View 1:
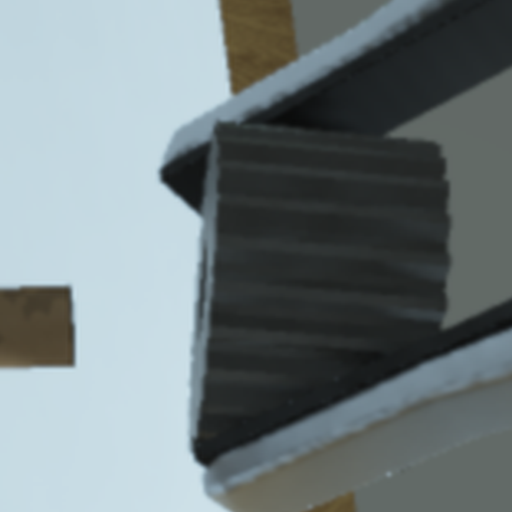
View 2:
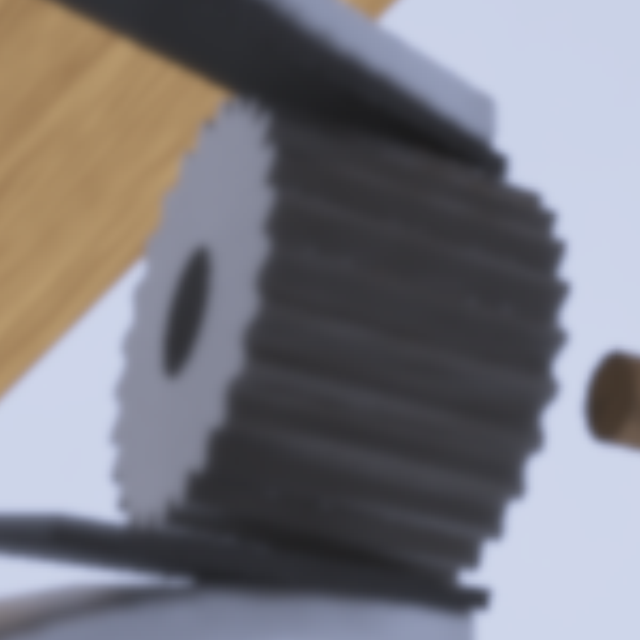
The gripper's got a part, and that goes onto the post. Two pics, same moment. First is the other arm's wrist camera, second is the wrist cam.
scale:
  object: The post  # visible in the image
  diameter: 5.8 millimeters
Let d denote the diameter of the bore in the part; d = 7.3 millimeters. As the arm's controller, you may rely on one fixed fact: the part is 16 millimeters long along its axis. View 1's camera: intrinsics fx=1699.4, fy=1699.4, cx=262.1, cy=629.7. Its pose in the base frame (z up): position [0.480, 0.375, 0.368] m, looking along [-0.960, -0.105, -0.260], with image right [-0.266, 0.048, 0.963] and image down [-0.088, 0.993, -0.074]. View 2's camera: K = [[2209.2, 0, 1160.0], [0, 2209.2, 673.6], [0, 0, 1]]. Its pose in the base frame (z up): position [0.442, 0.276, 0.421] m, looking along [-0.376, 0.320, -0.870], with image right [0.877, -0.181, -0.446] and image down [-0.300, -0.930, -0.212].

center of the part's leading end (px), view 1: (202, 290)
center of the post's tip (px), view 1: (72, 325)
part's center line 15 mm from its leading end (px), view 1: (408, 308)
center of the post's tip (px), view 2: (609, 396)
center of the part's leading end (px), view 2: (472, 391)
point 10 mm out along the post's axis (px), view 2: (454, 361)
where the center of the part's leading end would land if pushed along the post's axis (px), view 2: (618, 423)
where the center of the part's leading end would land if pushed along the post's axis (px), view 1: (70, 295)
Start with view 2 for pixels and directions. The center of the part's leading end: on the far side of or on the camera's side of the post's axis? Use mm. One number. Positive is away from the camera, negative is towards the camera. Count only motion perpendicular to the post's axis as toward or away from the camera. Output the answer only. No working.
-1.6
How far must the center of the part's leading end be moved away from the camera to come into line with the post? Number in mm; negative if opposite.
1.6
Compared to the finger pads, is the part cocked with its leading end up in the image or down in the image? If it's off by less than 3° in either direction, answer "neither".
down
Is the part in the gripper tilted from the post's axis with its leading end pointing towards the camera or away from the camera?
towards
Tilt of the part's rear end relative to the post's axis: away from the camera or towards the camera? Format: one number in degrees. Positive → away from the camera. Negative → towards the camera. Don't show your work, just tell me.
6
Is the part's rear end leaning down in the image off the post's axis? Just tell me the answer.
no
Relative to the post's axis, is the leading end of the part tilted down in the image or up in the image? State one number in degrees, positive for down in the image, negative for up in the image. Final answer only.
3
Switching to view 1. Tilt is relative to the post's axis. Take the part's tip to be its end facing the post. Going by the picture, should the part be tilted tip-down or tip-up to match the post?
tip-down
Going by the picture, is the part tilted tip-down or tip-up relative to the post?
tip-up
